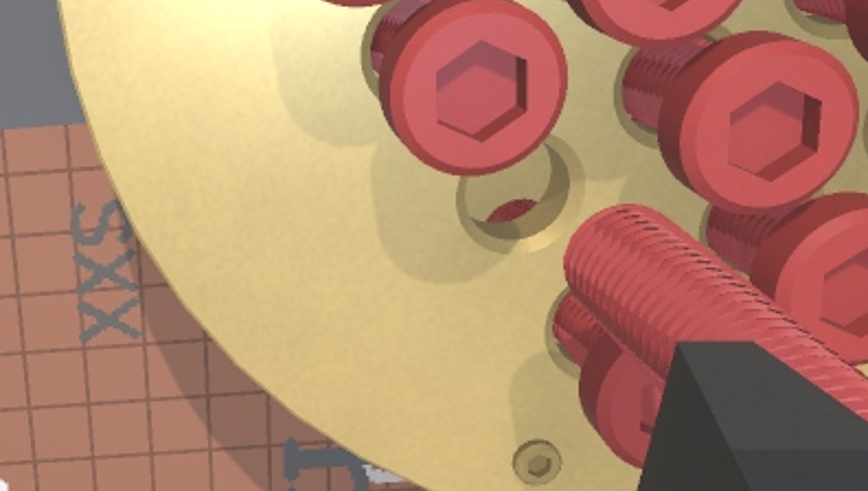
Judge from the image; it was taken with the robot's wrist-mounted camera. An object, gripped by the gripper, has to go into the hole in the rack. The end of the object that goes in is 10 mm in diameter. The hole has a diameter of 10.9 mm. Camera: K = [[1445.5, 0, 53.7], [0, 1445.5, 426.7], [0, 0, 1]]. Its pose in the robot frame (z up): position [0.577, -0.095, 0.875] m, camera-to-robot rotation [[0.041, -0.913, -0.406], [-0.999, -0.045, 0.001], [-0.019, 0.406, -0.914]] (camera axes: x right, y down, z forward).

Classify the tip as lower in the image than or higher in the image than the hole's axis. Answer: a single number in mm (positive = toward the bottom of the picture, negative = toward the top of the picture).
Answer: -2
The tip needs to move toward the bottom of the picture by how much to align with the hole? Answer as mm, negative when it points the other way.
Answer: 2
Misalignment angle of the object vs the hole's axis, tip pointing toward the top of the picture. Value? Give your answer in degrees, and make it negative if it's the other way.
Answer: 1.3
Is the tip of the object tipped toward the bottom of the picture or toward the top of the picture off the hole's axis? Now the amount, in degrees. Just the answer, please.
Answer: Up, 1.3 degrees
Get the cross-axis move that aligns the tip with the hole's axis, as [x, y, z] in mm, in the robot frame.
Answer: [-2.0, 0.2, 0.0]
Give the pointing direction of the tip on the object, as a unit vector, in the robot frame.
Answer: [0.02, 0.01, -1.00]
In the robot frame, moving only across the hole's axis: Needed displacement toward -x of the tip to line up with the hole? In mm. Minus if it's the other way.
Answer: 2
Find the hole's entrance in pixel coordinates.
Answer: (520, 193)
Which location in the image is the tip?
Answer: (618, 256)
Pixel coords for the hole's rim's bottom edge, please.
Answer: (513, 243)
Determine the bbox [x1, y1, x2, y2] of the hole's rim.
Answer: [468, 141, 572, 243]
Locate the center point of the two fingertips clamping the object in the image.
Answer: (844, 428)
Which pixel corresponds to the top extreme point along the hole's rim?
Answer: (527, 141)
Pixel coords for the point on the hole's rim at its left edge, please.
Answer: (468, 193)
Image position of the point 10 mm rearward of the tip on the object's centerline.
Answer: (661, 296)
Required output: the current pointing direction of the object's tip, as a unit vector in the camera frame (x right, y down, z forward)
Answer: [0.01, -0.43, 0.90]
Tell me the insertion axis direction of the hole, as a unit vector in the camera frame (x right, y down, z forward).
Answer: [0.02, -0.41, 0.91]
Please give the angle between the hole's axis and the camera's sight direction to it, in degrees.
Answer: 22.0 degrees
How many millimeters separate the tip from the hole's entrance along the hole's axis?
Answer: 29 mm
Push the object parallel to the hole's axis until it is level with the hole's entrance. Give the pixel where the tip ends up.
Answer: (525, 174)
